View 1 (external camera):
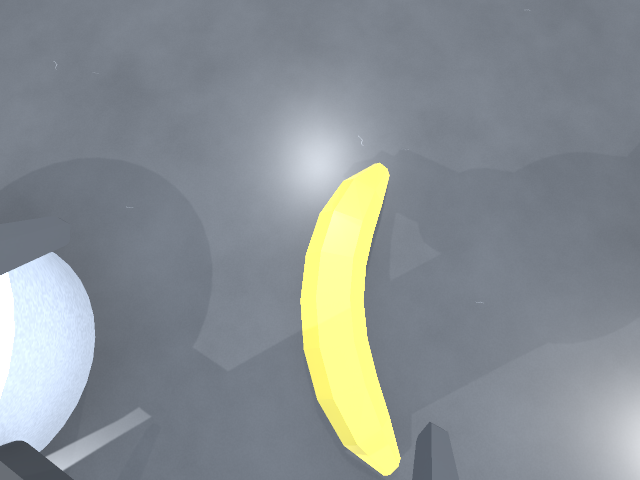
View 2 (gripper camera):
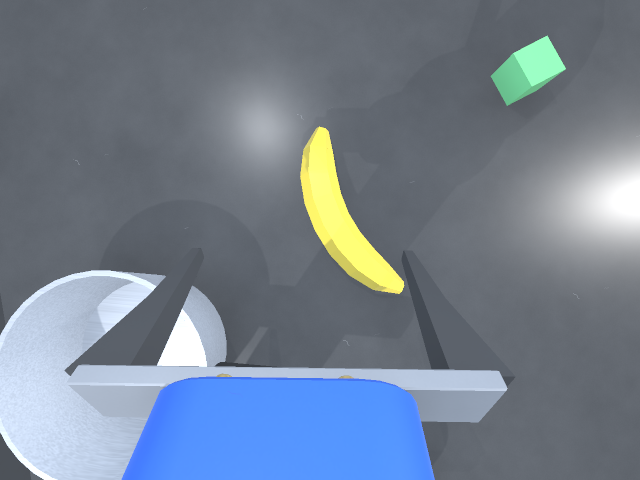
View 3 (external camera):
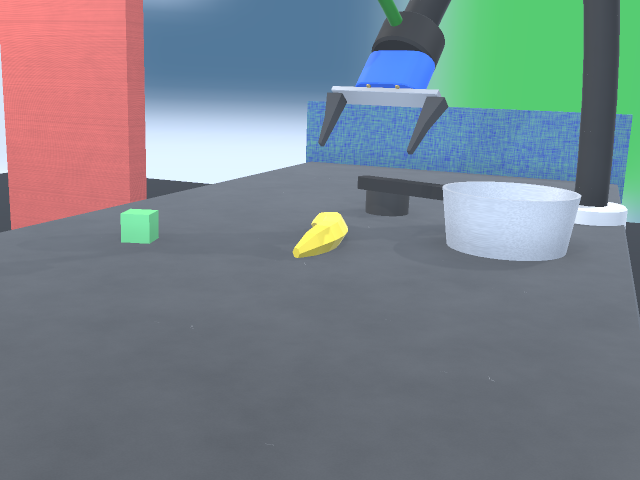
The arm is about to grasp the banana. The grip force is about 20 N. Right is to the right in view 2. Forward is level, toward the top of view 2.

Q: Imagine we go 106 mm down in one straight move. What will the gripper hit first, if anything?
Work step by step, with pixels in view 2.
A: Path of the gripper's tip: [302, 253] to [310, 251]
Height above the table: 97 mm to -9 mm
After 74 mm, a finger hits the banana at [375, 260].
Answer: The banana
